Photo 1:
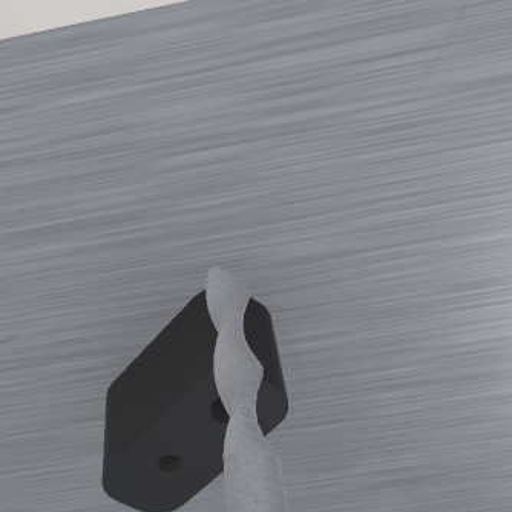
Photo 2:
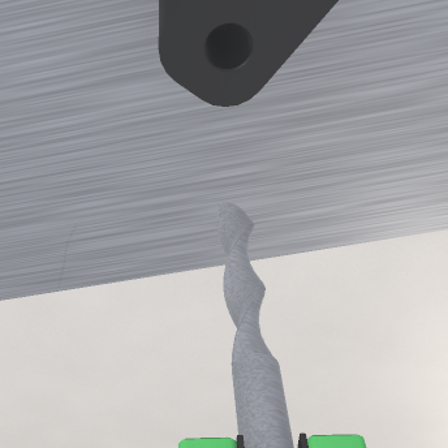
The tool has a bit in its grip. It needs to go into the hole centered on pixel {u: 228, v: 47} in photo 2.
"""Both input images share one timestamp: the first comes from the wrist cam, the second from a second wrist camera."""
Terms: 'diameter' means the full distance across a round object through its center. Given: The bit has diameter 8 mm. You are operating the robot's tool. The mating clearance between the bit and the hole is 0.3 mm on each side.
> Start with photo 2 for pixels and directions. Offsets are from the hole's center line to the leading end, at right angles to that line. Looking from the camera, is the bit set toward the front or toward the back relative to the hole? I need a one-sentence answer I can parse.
It is set toward the back.
